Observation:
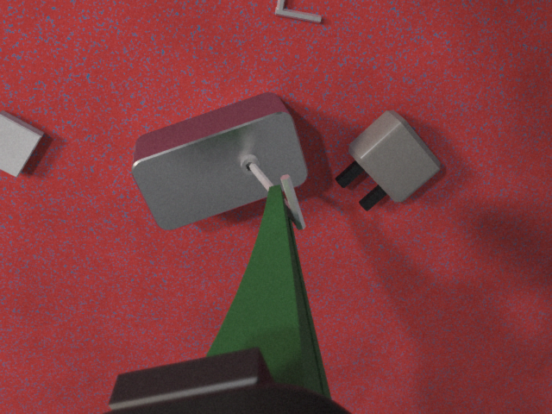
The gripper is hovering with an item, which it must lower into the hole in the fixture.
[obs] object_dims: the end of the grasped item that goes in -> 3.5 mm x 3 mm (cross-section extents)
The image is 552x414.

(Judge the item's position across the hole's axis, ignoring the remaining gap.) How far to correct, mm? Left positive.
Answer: 0.8 mm
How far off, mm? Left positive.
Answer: -0.8 mm
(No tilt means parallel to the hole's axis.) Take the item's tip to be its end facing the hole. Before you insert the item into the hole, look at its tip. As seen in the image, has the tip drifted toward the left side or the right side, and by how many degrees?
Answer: The left side, 9 degrees
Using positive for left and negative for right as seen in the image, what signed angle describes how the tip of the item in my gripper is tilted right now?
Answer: 9°
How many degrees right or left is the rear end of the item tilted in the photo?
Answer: 9° right.
